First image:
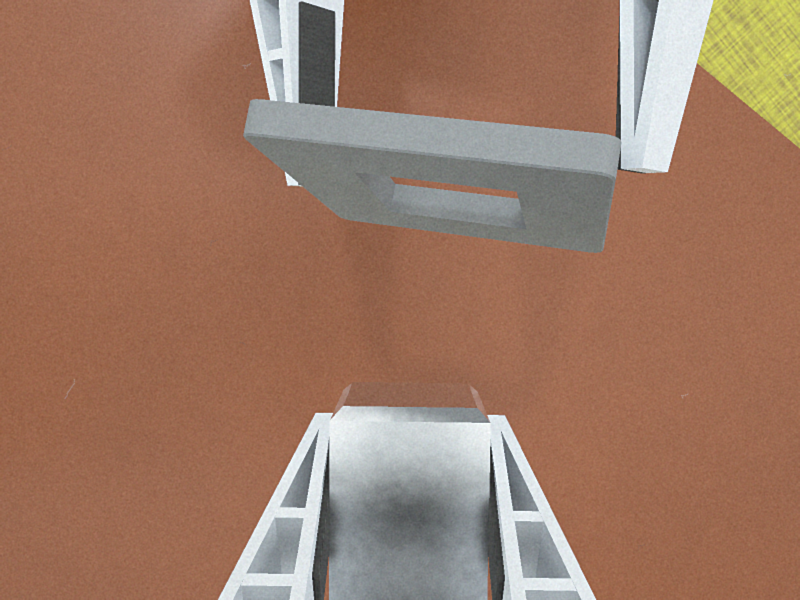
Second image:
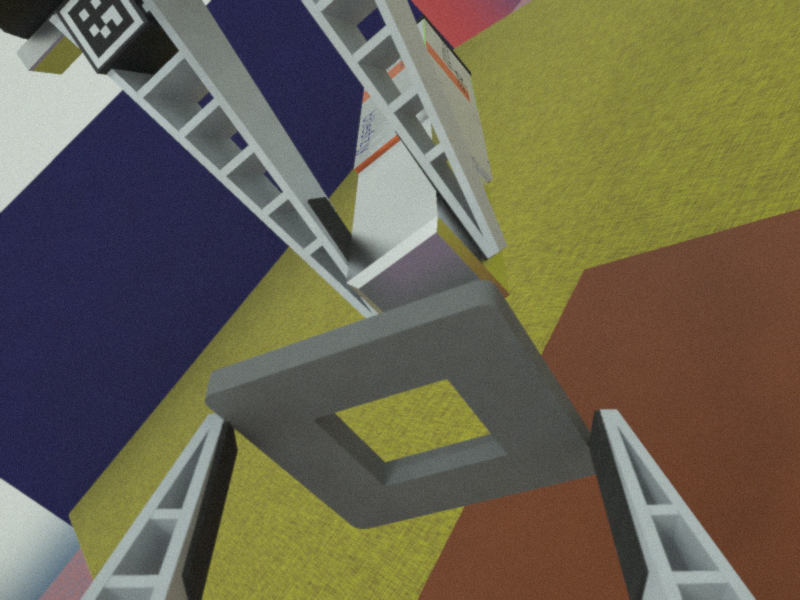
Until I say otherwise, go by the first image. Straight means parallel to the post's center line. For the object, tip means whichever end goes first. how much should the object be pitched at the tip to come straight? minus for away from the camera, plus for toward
-11°
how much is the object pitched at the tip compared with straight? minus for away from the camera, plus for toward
+11°
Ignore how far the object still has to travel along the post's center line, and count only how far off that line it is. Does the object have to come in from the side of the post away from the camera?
Yes
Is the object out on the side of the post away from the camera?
Yes
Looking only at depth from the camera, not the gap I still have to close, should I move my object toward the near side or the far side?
Toward the near side.
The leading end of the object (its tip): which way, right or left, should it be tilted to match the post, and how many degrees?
Right, 9°
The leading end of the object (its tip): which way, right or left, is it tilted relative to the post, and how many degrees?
Left, 9°
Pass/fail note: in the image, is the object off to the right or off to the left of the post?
Off to the right
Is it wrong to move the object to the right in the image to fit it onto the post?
Yes
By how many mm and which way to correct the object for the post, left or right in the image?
5.4 mm left
